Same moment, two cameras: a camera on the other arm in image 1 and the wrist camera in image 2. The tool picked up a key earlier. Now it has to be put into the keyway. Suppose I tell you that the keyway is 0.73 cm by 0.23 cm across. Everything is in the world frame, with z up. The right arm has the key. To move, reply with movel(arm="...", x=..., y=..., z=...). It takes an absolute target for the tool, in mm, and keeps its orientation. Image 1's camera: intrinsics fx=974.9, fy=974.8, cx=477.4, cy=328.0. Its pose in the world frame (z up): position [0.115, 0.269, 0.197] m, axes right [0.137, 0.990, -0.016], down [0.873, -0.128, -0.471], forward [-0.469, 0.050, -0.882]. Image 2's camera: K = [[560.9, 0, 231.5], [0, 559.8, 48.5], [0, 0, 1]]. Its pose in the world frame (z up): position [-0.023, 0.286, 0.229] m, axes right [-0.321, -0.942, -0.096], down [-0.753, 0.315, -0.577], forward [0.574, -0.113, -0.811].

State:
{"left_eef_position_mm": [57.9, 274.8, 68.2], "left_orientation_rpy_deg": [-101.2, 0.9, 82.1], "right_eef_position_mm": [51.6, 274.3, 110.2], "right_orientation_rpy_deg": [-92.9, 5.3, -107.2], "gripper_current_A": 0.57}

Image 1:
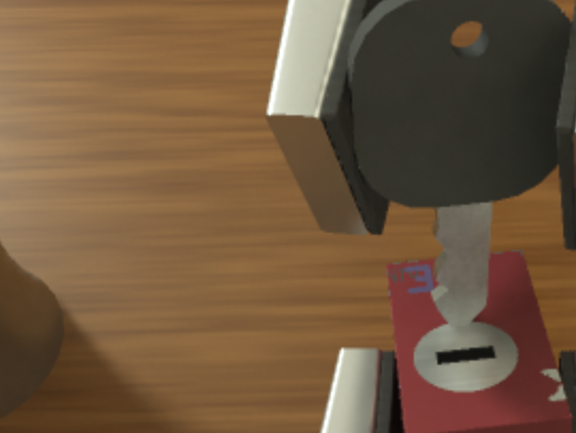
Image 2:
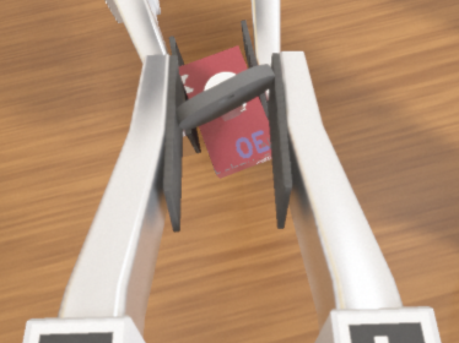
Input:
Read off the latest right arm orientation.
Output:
[-92.9, 5.3, -107.2]
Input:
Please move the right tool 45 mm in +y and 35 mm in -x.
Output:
movel(arm="right", x=16.6, y=319.3, z=110.2)
